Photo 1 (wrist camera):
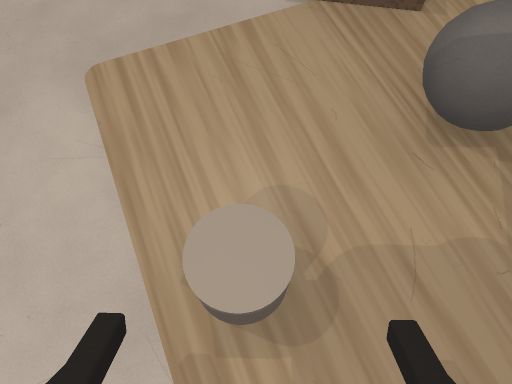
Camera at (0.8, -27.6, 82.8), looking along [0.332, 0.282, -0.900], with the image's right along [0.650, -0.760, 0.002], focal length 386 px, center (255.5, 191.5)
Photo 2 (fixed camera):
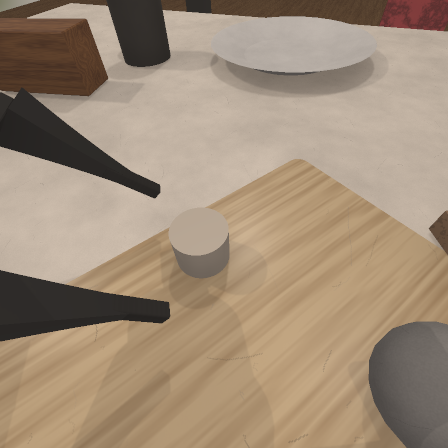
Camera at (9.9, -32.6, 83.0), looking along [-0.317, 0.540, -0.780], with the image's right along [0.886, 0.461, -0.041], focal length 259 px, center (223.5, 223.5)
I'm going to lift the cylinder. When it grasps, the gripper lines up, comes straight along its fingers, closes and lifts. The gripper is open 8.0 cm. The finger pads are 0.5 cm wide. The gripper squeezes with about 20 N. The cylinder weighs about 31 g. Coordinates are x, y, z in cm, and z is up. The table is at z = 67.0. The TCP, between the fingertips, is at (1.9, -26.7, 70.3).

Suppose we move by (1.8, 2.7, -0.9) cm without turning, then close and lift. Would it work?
Yes.
